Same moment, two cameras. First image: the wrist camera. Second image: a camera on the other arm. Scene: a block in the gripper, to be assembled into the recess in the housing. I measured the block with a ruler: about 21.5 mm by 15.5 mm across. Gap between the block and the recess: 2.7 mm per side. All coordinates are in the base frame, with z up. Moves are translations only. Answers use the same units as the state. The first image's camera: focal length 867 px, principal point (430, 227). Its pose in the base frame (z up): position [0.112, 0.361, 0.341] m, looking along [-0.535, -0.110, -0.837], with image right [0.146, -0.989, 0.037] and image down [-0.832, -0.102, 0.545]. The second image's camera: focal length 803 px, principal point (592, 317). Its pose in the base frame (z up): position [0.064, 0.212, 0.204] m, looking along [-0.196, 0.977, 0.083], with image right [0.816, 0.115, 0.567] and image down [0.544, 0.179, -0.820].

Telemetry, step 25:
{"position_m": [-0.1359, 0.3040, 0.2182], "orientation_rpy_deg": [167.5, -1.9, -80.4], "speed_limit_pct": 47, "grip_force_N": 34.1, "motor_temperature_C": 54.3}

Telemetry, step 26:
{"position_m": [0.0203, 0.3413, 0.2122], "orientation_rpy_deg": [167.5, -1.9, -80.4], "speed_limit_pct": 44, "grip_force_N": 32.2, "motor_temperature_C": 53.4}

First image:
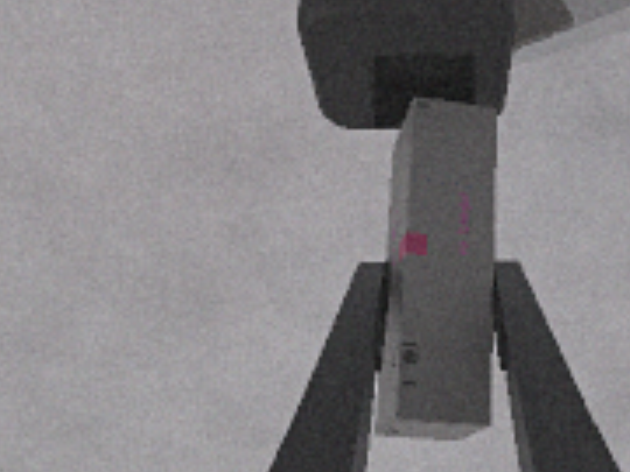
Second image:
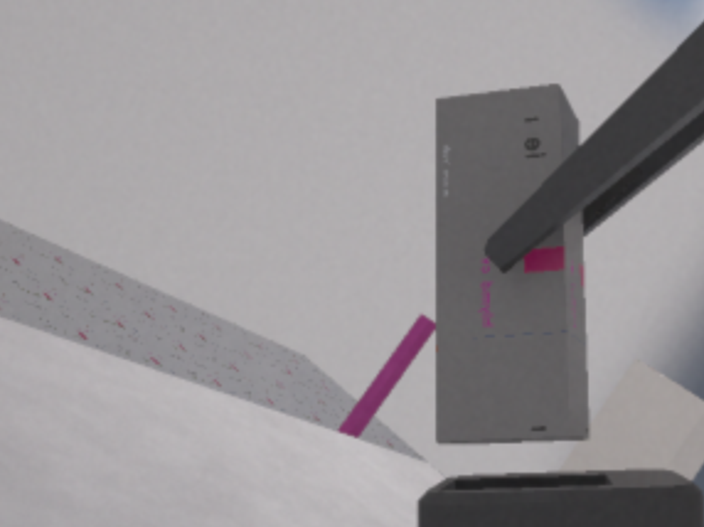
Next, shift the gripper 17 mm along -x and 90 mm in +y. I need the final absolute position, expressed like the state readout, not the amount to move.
[0.0033, 0.4313, 0.2122]
